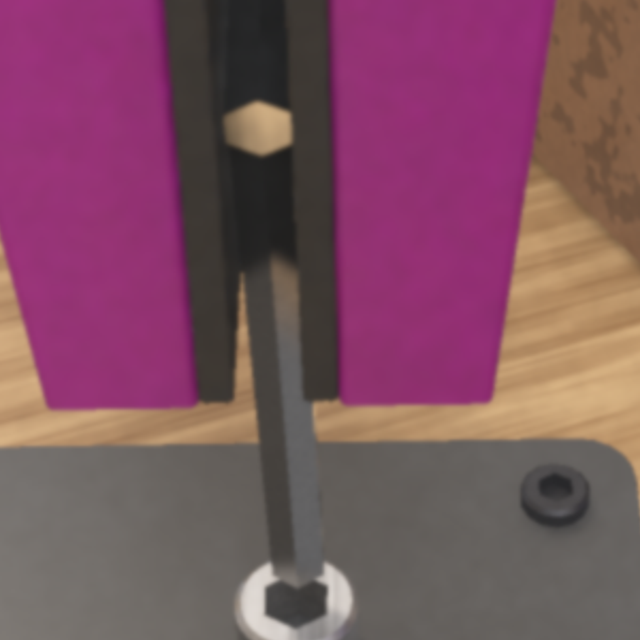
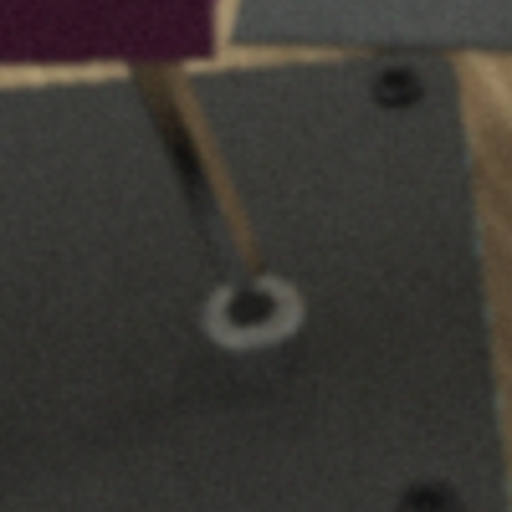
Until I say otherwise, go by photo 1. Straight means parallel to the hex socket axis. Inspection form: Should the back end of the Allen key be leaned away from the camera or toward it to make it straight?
The back end should be leaned 9° away from the camera.

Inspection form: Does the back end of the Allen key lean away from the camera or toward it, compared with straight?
The back end leans 9° toward the camera.
